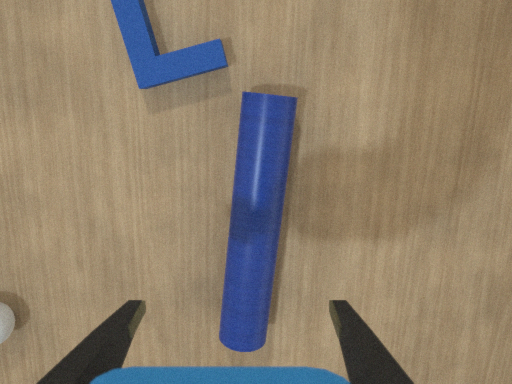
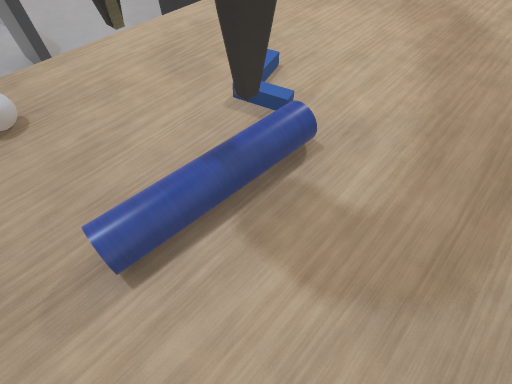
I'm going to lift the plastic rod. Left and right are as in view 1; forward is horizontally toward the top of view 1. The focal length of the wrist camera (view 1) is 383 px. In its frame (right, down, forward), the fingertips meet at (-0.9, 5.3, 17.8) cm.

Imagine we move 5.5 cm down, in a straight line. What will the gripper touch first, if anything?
Nothing

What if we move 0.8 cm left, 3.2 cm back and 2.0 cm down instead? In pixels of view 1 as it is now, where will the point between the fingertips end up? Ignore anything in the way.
(225, 338)

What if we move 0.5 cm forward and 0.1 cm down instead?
(237, 295)
